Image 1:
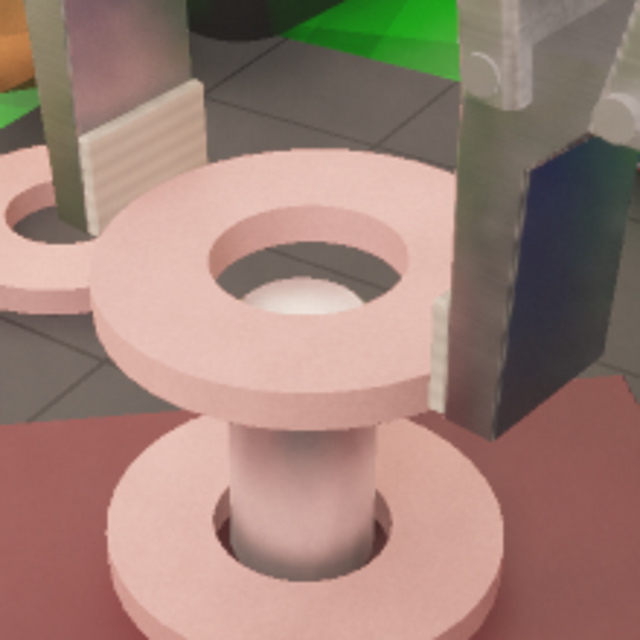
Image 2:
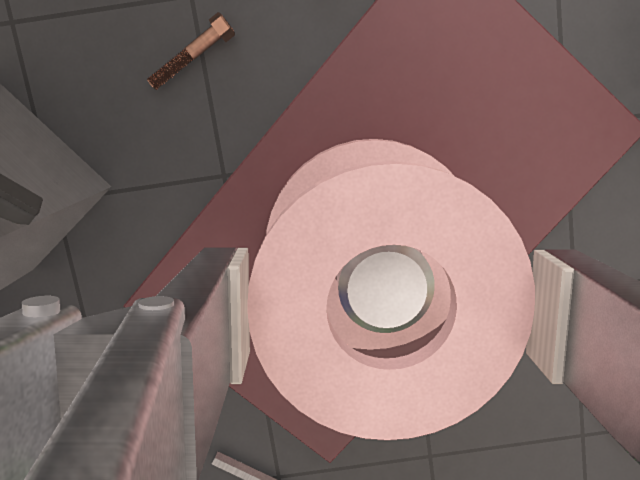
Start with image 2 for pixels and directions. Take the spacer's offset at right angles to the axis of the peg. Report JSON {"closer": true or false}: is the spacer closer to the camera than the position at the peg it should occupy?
{"closer": false}

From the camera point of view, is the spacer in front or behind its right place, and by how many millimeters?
Behind, 1.3 mm

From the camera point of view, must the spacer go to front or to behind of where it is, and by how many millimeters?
To front, 1.3 mm
